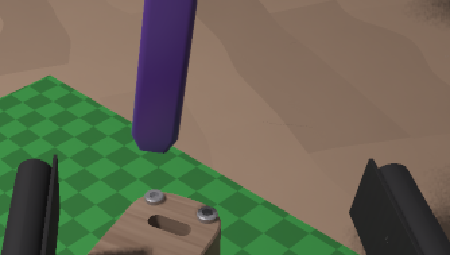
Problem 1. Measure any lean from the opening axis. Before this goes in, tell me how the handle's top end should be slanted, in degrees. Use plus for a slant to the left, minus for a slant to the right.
+9°
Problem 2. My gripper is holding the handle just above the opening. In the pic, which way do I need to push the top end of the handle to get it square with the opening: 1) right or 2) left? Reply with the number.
2
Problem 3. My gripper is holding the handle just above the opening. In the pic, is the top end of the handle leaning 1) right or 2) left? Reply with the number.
1
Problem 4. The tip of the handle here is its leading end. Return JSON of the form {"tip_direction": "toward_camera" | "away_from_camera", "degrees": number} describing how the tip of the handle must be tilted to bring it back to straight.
{"tip_direction": "away_from_camera", "degrees": 11}
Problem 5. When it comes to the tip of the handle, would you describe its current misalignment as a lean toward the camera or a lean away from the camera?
Toward
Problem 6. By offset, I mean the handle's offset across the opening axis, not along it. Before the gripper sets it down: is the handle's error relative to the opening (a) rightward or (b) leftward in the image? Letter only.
b
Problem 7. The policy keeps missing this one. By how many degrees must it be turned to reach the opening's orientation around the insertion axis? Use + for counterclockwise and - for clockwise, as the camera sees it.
-25°
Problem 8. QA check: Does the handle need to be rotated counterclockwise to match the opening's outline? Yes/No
No
